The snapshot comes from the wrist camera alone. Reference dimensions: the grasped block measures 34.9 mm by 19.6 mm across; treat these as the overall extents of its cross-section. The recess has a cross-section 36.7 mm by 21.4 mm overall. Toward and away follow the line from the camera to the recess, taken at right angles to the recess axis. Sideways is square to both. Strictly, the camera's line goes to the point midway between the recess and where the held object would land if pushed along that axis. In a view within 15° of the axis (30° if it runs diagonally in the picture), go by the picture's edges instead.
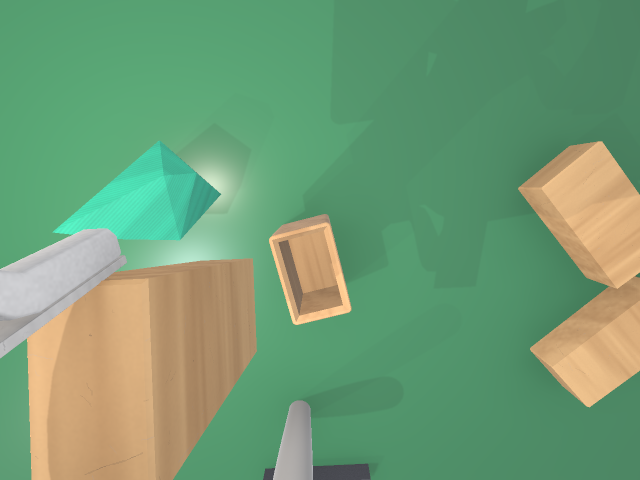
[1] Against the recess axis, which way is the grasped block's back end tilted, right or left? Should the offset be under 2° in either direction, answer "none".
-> Left

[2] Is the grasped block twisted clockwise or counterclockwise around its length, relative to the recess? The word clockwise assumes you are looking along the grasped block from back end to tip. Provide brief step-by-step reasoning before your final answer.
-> Across its tip, its midline runs from [227, 261] to [231, 349]
Matched to the recess, that would run from [218, 262] to [240, 348]
So it's rolled about 12° clockwise
Answer: Clockwise

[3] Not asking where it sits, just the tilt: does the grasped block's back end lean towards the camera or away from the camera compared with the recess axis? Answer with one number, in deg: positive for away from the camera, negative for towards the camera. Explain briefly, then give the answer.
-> Tip at [229, 305]
50 mm back along its center line: [158, 349]
If it were straight, that would be at [164, 391]
The difference has a component of 33.4 px towards the camera
At about 4.03 px/mm, that's 33.4 / 4.03 = 8.3 mm
Its back end leans asin(8.3 / 50) = 10° that way, so its tip points away from the camera
Answer: -10

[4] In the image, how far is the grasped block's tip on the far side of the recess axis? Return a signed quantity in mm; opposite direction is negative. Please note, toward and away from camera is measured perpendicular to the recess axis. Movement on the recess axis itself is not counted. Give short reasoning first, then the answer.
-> Tip at [229, 305], recess at [311, 275]
Gap along the axis ≈ 25.8 mm
Pushed straight in, it lands at [245, 283]
Its miss has a component of 33.8 px away from the camera
Scale that way ≈ 2.09 px/mm
Offset = 33.8 / 2.09 = 16.2 mm
Answer: +16.2

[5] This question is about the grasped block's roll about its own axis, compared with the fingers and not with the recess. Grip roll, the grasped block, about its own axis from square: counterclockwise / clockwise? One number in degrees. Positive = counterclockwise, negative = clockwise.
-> 0

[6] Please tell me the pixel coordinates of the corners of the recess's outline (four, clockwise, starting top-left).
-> [277, 243], [323, 231], [343, 306], [298, 317]

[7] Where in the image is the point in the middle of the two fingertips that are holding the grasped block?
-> [142, 352]

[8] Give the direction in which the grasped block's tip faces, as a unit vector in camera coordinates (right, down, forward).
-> [0.02, 0.01, 1.00]

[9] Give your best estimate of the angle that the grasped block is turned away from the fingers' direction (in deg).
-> 22°

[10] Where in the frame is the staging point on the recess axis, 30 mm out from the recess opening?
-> [308, 299]

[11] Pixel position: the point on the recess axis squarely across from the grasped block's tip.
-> [308, 295]

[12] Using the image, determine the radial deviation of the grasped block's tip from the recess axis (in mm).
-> 30.4 mm
